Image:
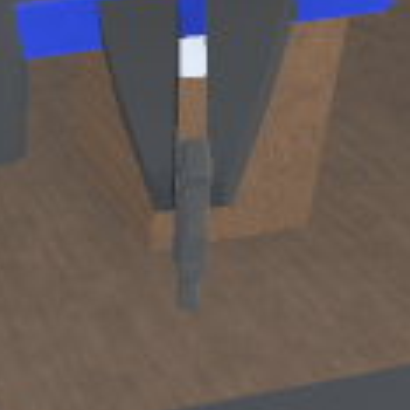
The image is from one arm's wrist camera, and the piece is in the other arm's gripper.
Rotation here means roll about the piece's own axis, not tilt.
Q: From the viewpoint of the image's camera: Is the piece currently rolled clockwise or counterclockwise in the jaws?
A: Clockwise
